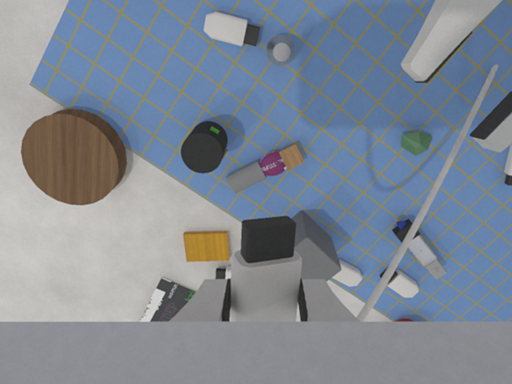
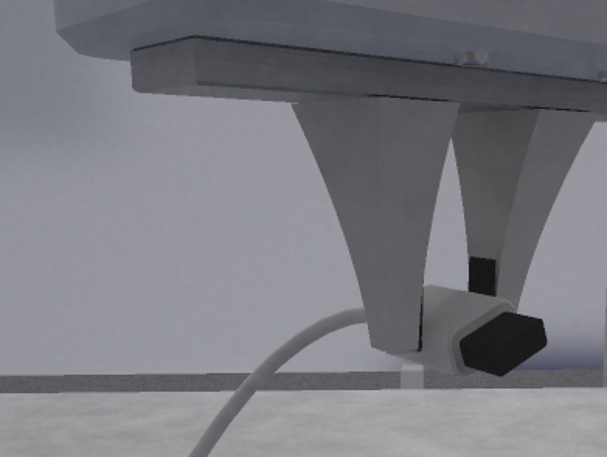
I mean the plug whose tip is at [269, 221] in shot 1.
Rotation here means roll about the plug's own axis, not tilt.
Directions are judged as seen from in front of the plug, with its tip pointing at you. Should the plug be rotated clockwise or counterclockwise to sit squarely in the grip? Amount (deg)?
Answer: Clockwise, 21.3 deg

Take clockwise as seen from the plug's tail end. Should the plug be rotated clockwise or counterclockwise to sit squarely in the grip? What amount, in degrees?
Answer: Counterclockwise, 21.3 deg

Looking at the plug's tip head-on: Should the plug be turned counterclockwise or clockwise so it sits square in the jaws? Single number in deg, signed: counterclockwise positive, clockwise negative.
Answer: -21.3
